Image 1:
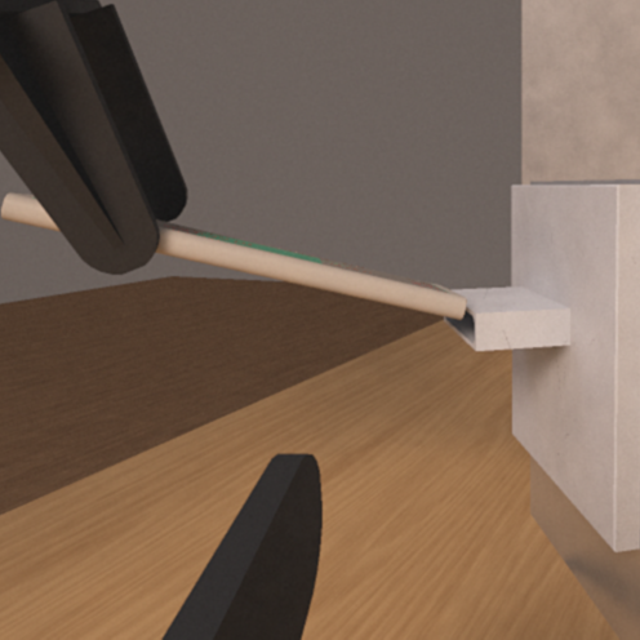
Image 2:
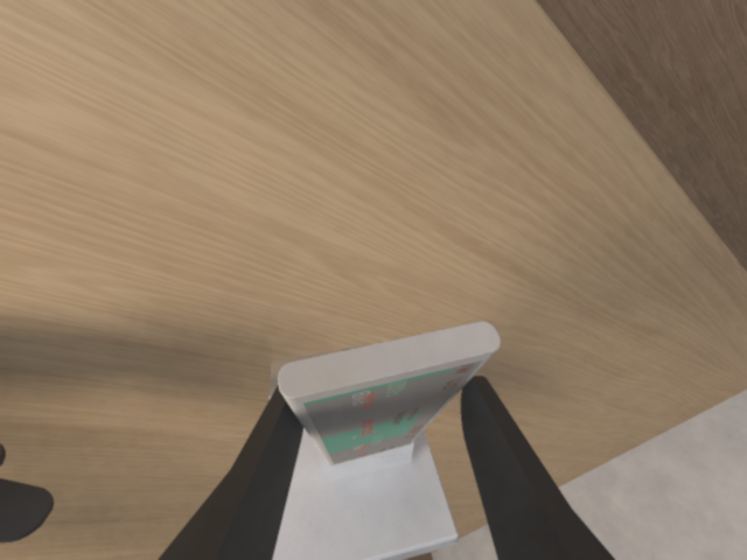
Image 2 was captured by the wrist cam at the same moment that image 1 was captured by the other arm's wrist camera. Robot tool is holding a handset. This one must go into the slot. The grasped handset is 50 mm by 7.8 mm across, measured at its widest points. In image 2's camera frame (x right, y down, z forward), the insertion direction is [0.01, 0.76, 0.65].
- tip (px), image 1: (449, 301)
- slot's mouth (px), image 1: (458, 317)
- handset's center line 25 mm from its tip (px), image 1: (383, 286)
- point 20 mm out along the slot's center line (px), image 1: (403, 320)
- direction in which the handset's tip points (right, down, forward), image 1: [0.94, 0.23, 0.26]
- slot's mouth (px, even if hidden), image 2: (365, 439)
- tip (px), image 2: (370, 447)
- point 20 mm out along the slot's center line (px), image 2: (364, 423)
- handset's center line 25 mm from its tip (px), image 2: (372, 440)
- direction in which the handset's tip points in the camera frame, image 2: [-0.05, 0.56, 0.83]
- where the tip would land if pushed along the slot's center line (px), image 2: (370, 449)
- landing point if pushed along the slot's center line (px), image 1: (457, 300)
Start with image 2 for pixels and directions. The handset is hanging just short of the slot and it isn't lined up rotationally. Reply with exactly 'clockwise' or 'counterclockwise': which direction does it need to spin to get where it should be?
clockwise
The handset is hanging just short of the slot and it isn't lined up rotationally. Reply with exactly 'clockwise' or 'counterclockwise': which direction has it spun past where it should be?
counterclockwise
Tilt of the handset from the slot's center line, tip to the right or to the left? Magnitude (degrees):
2.4° left
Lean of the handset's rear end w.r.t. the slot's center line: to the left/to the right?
right
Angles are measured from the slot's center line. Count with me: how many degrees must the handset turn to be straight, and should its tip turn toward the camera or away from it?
15.1 degrees, toward the camera.
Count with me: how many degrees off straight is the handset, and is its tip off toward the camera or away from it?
15.1 degrees, away from the camera.
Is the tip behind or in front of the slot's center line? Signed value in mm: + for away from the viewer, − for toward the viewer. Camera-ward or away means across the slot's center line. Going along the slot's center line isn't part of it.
-5.7
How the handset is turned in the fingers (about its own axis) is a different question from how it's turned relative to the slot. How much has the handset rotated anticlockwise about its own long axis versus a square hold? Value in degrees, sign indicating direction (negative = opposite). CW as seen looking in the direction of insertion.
14.8
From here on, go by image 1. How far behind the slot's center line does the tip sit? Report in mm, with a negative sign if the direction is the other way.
0.4
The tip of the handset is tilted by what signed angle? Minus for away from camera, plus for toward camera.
-2.3°
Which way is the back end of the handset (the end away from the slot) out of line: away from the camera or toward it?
Toward it
